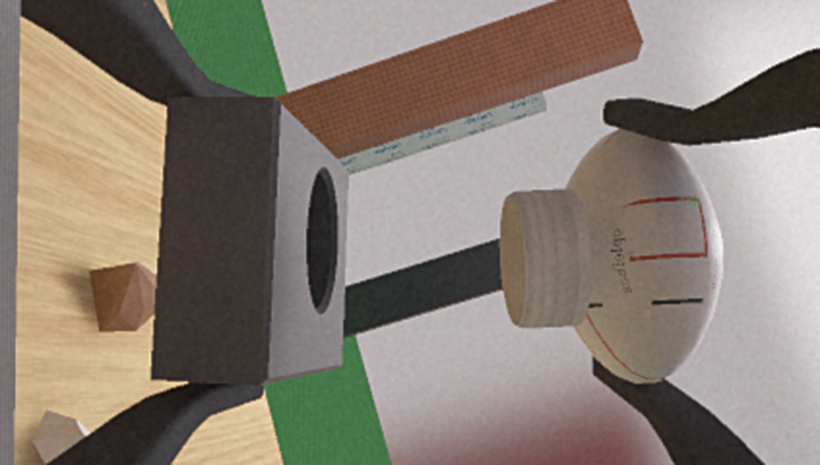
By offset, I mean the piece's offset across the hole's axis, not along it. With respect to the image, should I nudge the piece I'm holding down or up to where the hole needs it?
up
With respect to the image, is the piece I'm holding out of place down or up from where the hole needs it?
down
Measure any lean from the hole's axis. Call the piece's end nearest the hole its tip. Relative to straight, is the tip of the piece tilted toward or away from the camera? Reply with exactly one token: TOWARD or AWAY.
TOWARD
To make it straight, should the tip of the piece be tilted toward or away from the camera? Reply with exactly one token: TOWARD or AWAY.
AWAY
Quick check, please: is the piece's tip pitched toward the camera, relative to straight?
Yes
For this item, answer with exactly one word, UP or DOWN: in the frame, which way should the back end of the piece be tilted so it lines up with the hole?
DOWN
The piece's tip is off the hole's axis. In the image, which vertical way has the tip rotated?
Down
